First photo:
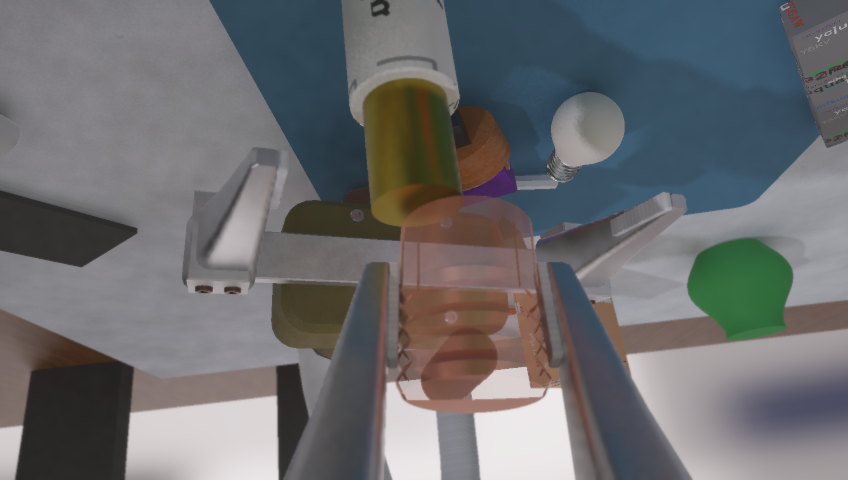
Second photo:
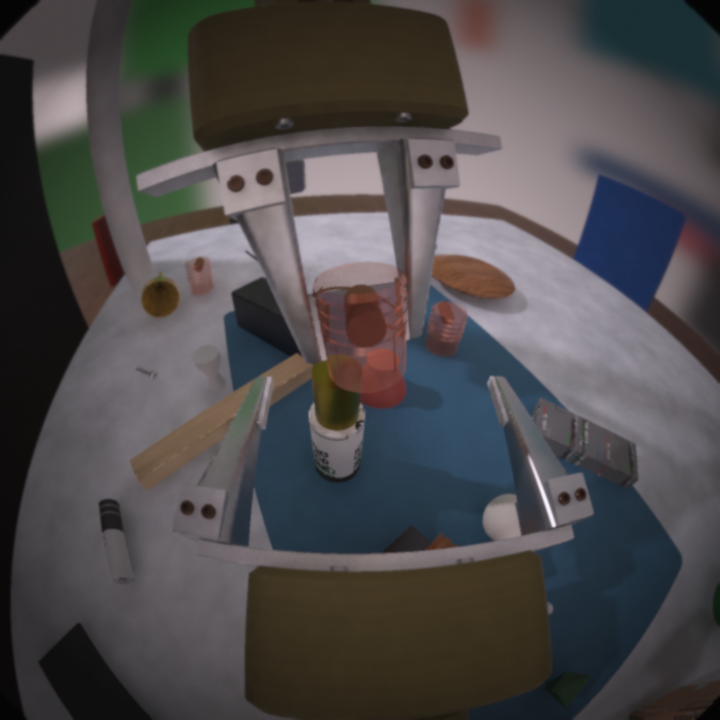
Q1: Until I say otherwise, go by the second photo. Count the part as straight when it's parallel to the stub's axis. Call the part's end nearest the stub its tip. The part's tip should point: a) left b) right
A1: a
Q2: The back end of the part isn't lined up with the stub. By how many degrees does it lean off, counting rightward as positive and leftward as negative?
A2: -8.3°
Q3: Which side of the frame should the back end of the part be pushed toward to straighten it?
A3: Right
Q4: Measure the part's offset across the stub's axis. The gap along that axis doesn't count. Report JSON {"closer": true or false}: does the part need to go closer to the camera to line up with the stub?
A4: {"closer": false}
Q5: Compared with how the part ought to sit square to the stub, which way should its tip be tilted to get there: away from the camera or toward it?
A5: Away from the camera
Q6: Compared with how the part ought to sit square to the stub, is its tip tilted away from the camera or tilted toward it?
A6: Toward it
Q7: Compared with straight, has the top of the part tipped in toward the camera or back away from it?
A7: It has tipped 3.9 degrees back away from the camera.
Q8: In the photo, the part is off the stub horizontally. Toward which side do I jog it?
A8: The left side
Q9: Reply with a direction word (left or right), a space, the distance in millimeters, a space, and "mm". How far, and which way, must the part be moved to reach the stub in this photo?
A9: left 12.1 mm
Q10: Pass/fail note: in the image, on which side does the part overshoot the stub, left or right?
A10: Right
